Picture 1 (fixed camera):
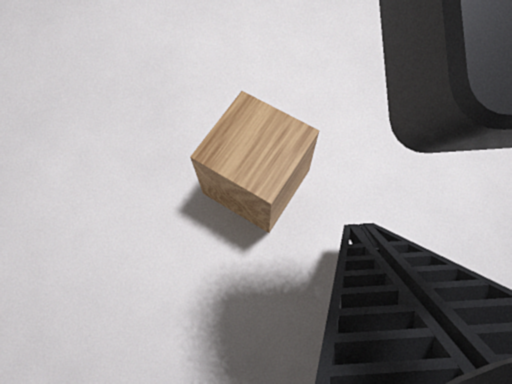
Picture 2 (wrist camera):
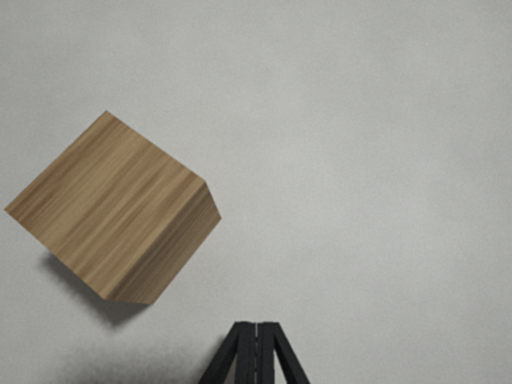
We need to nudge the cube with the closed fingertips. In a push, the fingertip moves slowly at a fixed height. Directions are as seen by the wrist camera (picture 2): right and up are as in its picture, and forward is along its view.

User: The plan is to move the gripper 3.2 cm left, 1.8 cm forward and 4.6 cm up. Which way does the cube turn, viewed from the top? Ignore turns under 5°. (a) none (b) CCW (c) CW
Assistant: b

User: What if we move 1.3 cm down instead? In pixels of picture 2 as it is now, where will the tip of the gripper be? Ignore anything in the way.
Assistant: (256, 373)

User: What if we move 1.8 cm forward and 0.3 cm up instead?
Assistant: (256, 297)
